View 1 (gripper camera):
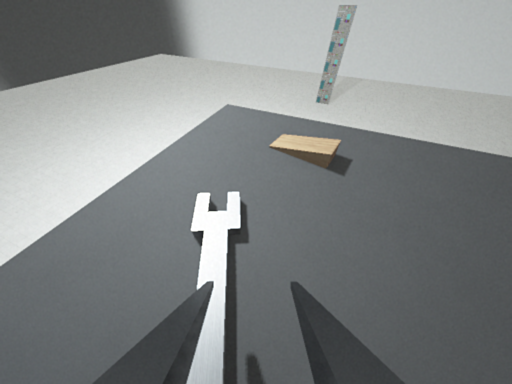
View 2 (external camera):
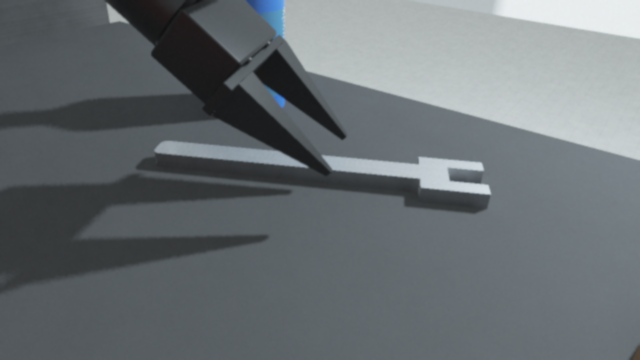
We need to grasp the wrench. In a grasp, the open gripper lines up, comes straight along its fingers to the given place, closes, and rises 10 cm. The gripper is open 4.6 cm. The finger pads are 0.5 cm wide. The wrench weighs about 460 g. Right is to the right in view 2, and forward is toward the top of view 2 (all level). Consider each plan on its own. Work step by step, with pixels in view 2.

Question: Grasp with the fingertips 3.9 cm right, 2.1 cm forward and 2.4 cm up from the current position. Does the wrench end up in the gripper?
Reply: Open fingertips: (396, 121) and (403, 95)
Their height above the table: 5.8 cm
Way in: clear.
Between the pads: nothing. They close 5.8 cm to the side of it.
Answer: No

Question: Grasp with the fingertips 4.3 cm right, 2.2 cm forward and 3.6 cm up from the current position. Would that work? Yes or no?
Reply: Open fingertips: (405, 103) and (411, 78)
Their height above the table: 6.9 cm
Way in: clear.
Between the pads: nothing. They close 7.3 cm to the side of it.
Answer: No
